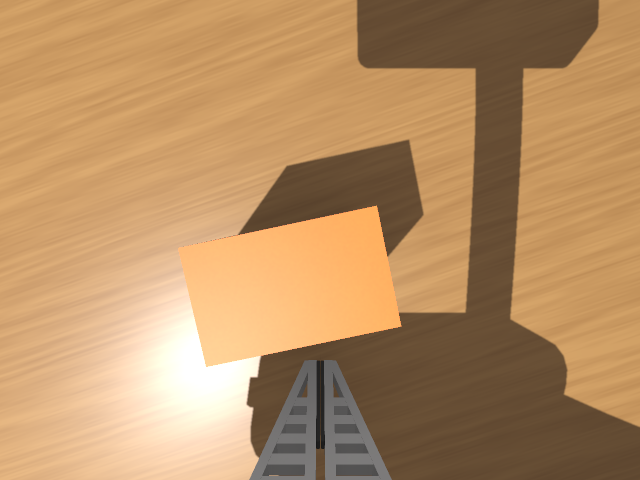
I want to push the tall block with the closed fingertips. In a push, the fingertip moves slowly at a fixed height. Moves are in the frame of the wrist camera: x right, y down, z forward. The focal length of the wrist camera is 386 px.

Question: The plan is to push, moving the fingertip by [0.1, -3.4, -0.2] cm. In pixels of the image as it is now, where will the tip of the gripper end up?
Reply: [323, 270]

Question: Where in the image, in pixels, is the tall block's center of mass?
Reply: [298, 268]

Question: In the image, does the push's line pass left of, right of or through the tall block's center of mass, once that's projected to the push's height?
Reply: Right of it

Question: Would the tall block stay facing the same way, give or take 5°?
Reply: No
